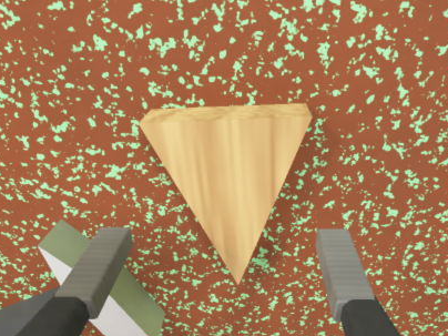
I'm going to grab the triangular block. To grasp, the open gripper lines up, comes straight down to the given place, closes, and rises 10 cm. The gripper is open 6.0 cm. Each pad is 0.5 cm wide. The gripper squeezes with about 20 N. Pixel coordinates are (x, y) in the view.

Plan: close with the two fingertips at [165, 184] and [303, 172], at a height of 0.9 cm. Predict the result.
It's held firmly, and lifts cleanly.
